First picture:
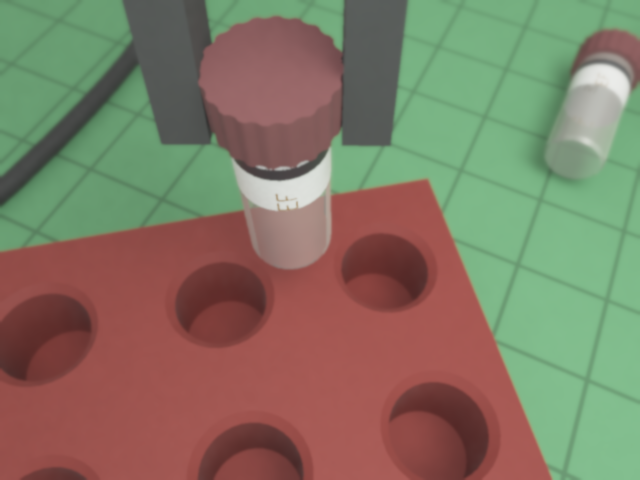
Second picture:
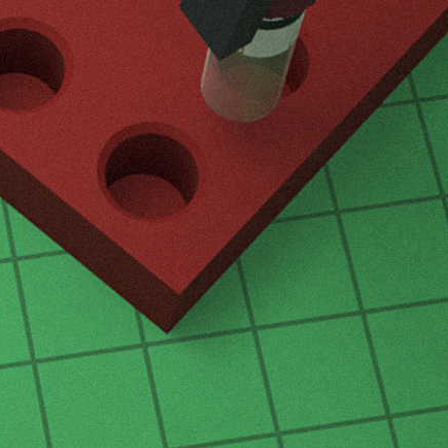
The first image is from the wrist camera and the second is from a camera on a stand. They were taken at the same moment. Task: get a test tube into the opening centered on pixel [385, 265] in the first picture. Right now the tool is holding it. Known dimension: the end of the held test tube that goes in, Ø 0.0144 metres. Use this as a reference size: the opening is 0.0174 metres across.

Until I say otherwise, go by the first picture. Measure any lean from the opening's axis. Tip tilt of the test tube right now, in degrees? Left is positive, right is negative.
-2°
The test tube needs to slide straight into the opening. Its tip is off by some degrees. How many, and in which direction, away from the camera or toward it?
4 degrees, away from the camera.
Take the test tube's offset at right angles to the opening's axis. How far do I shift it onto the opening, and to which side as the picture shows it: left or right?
18.3 mm to the right
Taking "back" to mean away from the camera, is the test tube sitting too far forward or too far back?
too far forward
